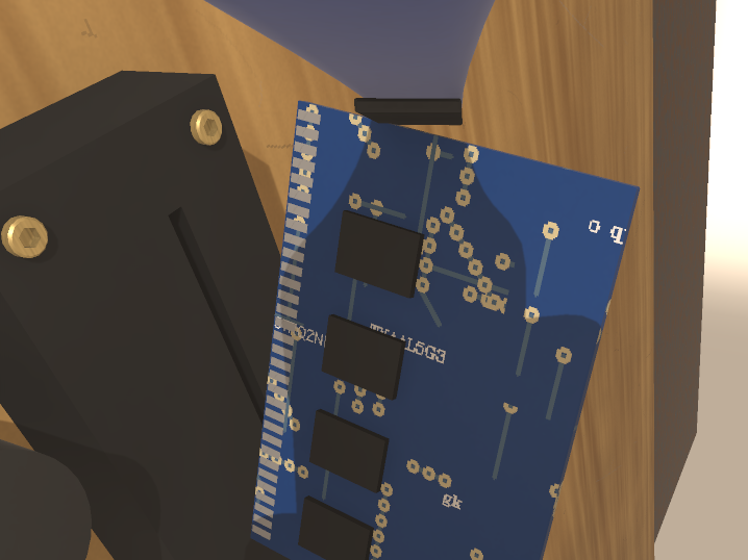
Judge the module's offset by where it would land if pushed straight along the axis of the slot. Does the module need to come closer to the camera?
No.
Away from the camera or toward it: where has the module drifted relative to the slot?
Toward it
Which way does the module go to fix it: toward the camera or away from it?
Away from the camera, 15.4 mm.
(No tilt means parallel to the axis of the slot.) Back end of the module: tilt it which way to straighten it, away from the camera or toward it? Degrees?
Toward the camera, 2.6°
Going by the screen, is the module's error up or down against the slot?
The error is up on the screen.
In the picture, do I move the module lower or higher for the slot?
Move it lower in the picture.
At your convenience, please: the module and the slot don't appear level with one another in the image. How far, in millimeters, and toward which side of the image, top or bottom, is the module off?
Toward the top, 8.1 mm
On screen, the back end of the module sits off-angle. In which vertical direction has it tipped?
Down
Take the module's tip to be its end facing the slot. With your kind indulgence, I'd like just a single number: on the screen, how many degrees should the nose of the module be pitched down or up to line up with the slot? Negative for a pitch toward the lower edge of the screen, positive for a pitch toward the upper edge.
-8.3°
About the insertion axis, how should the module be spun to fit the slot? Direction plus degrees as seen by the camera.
CCW 25.8°
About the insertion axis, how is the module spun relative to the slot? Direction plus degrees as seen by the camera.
CW 25.8°
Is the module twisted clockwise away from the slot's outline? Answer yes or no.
Yes
